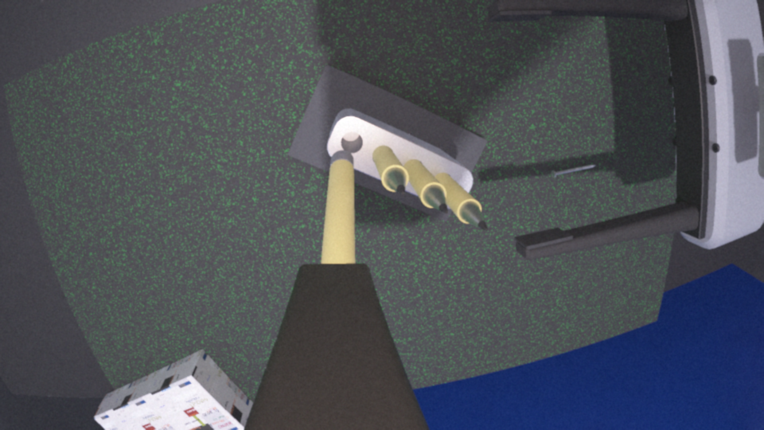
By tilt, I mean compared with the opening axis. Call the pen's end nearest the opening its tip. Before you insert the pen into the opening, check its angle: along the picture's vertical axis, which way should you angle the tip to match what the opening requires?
Down
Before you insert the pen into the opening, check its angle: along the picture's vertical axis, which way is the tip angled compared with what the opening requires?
Up
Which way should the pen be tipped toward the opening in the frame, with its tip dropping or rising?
dropping
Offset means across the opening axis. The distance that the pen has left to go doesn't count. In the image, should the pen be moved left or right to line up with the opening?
Right
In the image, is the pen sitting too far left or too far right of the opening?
Left
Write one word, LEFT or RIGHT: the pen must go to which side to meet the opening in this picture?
RIGHT
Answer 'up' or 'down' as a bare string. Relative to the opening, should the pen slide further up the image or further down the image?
up
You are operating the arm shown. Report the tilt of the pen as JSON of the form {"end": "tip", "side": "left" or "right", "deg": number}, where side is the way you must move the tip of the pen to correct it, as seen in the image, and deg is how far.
{"end": "tip", "side": "left", "deg": 2}
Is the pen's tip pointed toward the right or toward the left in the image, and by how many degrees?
Toward the right, 2°
